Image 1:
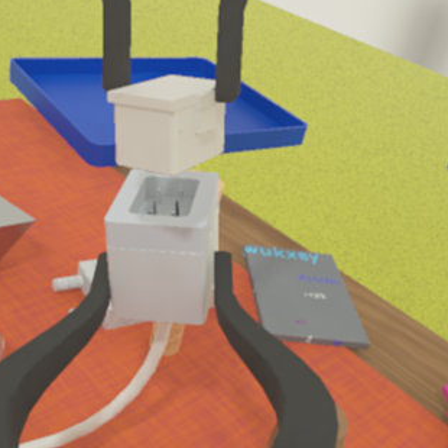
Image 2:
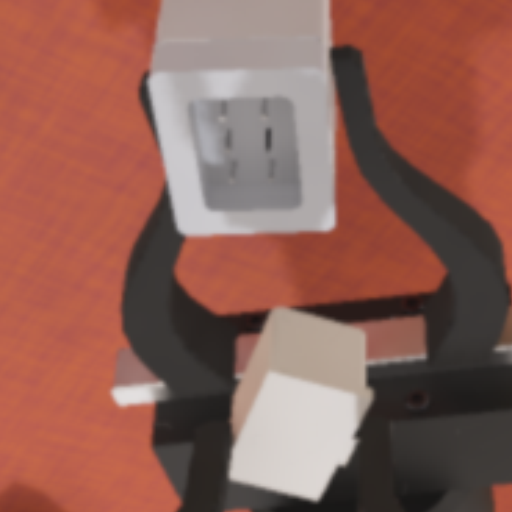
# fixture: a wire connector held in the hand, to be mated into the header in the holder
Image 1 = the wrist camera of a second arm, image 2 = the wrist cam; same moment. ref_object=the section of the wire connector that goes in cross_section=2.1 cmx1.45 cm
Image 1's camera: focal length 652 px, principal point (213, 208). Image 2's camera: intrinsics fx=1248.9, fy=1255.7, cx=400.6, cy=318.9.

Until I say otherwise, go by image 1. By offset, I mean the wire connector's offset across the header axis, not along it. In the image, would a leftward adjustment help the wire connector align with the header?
Yes
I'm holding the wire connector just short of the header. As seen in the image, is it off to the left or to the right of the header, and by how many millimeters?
To the right, 1.7 mm
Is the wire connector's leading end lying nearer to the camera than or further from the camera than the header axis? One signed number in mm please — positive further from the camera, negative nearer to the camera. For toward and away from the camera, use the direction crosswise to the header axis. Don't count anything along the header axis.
-24.2
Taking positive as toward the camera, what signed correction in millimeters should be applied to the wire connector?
-24.2 mm
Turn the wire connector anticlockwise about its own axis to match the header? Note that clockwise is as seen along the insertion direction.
Yes
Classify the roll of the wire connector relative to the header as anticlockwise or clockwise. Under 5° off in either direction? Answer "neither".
Clockwise
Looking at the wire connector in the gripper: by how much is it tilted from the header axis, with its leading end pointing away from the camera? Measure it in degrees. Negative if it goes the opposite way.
-6.8
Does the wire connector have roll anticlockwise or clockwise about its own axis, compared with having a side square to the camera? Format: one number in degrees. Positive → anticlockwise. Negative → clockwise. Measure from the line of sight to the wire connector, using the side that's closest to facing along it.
-33.3
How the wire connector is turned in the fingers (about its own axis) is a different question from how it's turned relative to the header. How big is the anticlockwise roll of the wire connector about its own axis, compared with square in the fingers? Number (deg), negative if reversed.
-23.0
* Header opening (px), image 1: (165, 195)
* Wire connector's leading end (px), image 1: (171, 158)
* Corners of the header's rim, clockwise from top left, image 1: (145, 175), (200, 179), (188, 217), (126, 213)
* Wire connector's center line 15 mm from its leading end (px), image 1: (171, 87)
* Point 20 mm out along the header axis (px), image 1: (163, 122)
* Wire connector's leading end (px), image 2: (298, 366)
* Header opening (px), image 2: (247, 156)
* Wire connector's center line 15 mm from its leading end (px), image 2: (294, 438)
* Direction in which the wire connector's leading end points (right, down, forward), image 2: [-0.03, -0.66, 0.75]
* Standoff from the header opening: 21.0 mm
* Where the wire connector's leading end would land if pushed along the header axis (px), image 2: (300, 266)
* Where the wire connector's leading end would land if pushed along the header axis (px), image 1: (173, 243)
